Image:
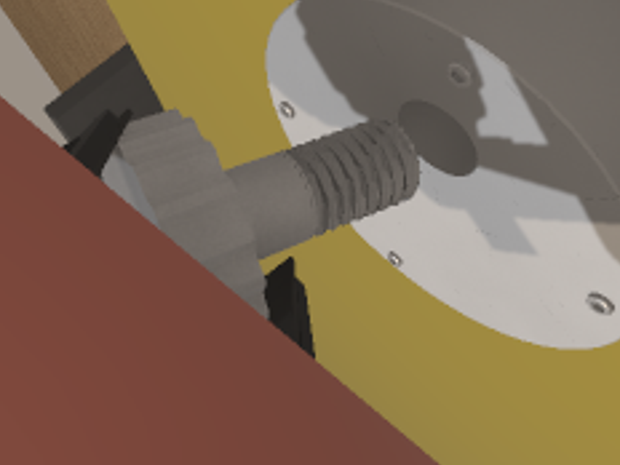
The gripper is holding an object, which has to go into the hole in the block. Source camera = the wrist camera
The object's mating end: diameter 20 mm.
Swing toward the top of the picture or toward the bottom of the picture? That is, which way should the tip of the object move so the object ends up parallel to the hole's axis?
up
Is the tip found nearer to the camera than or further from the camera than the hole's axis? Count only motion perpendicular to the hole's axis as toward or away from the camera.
further
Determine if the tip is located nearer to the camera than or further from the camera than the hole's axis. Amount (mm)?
further, 3 mm
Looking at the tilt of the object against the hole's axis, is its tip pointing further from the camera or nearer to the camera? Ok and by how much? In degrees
further, 9°
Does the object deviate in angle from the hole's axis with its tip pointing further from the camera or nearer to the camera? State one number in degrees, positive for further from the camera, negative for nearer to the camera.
+9
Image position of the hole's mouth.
(436, 139)
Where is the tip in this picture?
(393, 158)
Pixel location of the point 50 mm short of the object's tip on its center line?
(186, 236)
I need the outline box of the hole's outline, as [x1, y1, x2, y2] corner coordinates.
[398, 100, 477, 176]
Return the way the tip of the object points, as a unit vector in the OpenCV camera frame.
[0.87, -0.33, 0.36]
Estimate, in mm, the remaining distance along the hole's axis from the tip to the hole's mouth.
9 mm
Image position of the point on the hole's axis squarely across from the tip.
(409, 165)
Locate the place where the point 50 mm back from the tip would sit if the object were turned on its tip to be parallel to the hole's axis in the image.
(231, 316)
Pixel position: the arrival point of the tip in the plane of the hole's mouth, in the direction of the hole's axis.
(419, 132)
